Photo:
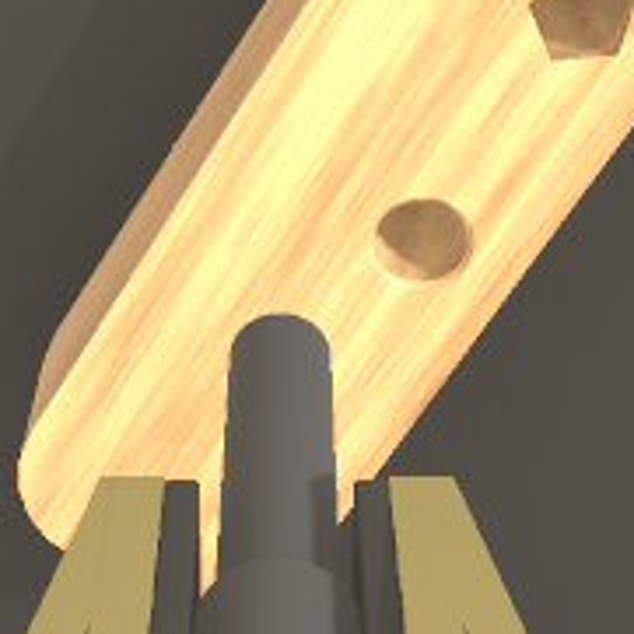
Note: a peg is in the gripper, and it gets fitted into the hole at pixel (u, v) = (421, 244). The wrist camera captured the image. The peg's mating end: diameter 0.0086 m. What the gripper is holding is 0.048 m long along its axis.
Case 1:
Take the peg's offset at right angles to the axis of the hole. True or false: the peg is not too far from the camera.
True
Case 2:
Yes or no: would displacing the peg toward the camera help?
No
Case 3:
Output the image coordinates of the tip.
(280, 357)
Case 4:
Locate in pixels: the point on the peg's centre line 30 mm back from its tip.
(277, 630)
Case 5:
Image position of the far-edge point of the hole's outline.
(424, 285)
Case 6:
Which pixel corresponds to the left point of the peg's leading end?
(229, 361)
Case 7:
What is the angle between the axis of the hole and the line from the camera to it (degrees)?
31°
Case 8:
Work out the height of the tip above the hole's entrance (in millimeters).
27.6 mm
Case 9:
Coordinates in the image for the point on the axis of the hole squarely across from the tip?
(450, 414)
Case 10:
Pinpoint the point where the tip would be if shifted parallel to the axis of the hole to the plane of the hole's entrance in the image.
(279, 194)
